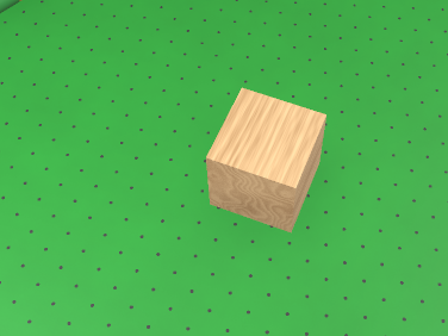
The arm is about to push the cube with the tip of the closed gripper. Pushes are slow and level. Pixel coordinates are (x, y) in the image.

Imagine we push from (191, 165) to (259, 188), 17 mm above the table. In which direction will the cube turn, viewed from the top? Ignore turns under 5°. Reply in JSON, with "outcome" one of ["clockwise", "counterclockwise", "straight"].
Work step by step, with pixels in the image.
In the image, it goes mostly right.
The center of mass is at (266, 160). Projected to the push's height, it's at (266, 170).
The push's line passes below the center of mass.
Pushing right, below the center of mass, turns it counterclockwise.
Answer: {"outcome": "counterclockwise"}
